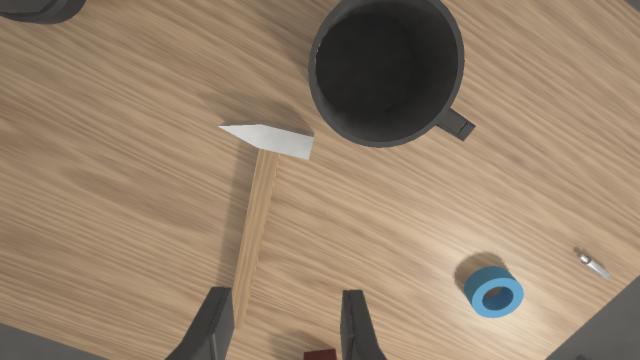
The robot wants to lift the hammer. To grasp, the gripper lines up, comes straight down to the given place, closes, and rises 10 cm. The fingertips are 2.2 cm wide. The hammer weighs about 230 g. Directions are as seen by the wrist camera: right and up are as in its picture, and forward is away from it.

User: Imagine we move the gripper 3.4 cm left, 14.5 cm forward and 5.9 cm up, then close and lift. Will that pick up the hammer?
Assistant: Yes.

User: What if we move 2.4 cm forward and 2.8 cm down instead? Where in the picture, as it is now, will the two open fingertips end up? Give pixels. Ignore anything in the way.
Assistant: (246, 343) and (338, 345)

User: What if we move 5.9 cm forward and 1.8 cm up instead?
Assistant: (259, 239) and (334, 241)

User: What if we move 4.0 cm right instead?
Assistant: (324, 308) and (431, 310)

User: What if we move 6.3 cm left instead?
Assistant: (89, 307) and (198, 309)

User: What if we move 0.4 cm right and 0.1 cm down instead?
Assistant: (241, 309) and (349, 312)

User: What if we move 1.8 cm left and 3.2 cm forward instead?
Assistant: (215, 283) and (303, 285)

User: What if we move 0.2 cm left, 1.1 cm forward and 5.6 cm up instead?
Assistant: (235, 177) and (335, 180)
